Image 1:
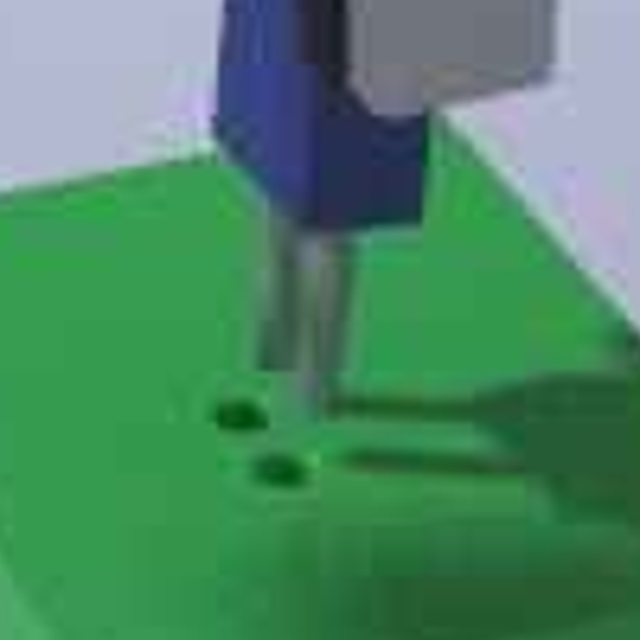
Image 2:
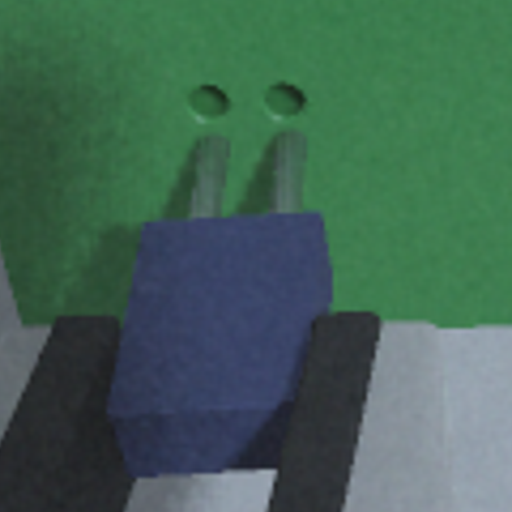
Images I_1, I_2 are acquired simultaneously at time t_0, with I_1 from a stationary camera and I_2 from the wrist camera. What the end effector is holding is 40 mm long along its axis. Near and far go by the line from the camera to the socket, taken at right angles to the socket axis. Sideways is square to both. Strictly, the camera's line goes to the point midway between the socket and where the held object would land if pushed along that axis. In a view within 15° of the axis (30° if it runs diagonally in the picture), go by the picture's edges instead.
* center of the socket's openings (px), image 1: (264, 441)
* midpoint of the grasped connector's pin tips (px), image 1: (295, 386)
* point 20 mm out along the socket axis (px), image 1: (262, 195)
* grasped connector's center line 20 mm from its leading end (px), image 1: (320, 127)
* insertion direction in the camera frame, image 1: [-0.02, 0.86, 0.51]
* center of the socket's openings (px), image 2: (246, 103)
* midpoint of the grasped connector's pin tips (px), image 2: (254, 143)
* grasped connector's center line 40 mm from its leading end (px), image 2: (215, 439)
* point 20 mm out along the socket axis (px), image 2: (210, 215)
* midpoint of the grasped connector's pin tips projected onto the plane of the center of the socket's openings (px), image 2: (259, 125)
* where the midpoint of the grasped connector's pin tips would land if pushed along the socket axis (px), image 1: (296, 426)
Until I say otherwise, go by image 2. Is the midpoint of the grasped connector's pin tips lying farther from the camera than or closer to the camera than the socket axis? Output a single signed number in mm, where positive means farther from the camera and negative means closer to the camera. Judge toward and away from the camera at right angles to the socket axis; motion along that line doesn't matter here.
2.2
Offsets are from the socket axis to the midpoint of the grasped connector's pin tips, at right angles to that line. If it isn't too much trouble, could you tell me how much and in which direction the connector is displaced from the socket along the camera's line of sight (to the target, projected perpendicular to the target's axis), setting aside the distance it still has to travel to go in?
2.2 mm away from the camera
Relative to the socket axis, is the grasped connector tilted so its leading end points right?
no
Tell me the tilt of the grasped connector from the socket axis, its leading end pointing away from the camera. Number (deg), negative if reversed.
-5
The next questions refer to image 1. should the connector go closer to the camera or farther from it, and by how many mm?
closer to the camera, 2.0 mm
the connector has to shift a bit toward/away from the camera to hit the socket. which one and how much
toward, 2.0 mm
